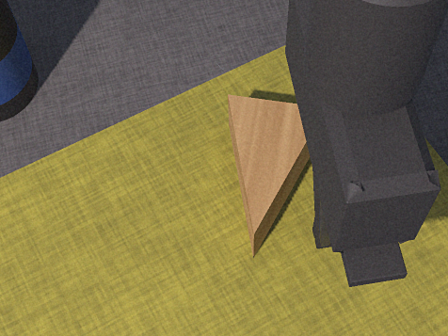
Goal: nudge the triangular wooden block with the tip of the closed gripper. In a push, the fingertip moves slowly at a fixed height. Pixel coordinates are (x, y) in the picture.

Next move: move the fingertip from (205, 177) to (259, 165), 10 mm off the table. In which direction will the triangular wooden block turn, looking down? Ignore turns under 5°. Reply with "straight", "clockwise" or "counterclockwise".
straight
